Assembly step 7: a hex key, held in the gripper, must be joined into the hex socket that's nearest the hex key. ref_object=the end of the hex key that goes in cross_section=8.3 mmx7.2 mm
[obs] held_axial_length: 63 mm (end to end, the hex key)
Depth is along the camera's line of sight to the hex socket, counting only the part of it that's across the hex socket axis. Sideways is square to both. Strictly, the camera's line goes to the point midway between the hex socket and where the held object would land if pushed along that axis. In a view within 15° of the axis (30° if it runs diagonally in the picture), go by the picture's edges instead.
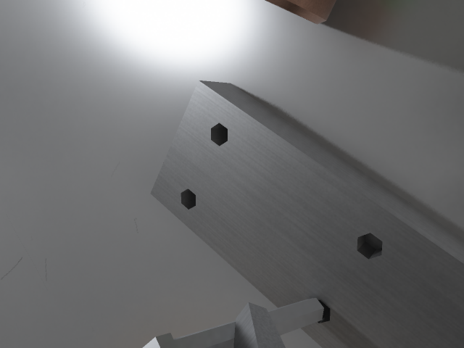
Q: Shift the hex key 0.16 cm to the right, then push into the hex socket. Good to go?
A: No. Swing the hex key's back end 18 degrees to the right, pivoting on its tip. Turn it 3 degrees anticlockwise, as seen from its back end. Then make that move, and slide it straight in.
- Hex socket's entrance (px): [319, 311]
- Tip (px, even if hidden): [315, 309]
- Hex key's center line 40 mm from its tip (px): [225, 339]
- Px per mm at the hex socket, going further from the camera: 2.5
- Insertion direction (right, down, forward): [0.53, -0.14, 0.84]
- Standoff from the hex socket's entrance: 0.12 cm
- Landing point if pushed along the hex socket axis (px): [316, 307]
